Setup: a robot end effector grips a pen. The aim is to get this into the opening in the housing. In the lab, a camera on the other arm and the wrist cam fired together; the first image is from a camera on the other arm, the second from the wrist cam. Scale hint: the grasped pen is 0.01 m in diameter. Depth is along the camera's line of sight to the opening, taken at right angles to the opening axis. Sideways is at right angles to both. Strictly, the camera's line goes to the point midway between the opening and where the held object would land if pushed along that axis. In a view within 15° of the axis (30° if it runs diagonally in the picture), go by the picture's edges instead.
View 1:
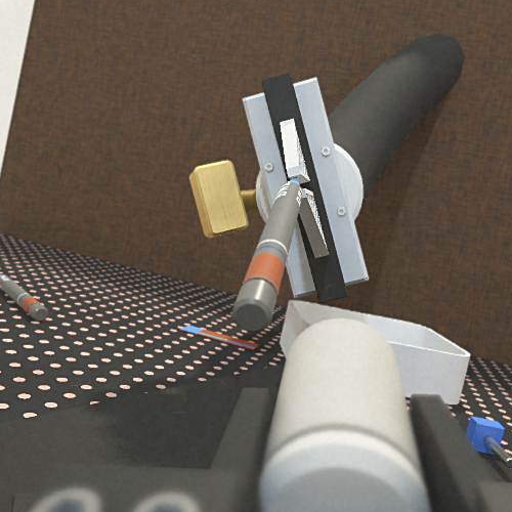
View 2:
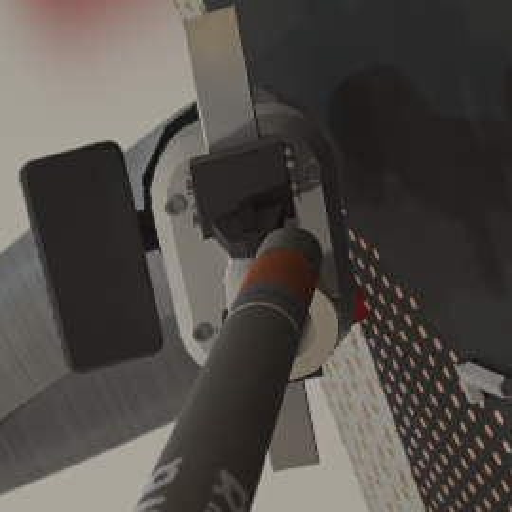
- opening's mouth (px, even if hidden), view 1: [341, 369]
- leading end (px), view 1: [251, 317]
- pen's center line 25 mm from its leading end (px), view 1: [266, 270]
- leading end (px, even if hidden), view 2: [290, 256]
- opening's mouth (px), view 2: [284, 331]
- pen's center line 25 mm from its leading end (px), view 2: [269, 312]
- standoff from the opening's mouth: 29.8 mm
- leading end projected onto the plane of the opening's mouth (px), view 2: [277, 215]
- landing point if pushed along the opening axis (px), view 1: [224, 375]

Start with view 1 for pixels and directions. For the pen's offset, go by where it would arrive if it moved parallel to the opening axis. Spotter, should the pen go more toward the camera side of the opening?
Yes

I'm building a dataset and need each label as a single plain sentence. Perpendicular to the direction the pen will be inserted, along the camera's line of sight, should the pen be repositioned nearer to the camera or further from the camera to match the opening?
It should be repositioned nearer to the camera.

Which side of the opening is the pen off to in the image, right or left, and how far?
Left, 21.1 mm

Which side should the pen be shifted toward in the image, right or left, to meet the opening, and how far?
Right, 21.1 mm

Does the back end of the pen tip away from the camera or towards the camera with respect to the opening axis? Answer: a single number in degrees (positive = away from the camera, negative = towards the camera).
-11

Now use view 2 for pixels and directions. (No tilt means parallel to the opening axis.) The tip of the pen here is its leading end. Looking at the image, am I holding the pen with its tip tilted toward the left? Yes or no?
No

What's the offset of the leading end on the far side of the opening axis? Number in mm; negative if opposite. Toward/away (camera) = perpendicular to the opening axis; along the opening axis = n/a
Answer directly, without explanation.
-21.9

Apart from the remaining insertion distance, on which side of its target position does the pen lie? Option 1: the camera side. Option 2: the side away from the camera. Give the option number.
1
